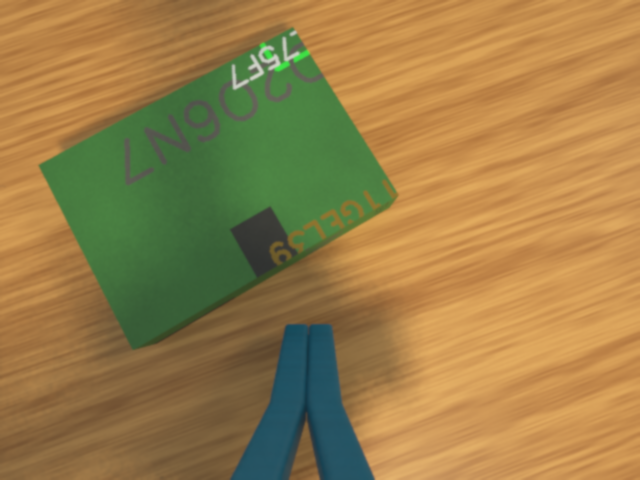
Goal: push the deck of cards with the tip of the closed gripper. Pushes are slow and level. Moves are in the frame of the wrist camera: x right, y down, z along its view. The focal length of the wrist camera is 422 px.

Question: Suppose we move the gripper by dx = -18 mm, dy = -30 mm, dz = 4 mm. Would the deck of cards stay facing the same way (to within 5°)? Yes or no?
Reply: Yes

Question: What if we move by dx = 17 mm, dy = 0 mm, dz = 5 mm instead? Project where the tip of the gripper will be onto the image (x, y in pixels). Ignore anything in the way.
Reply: (360, 332)
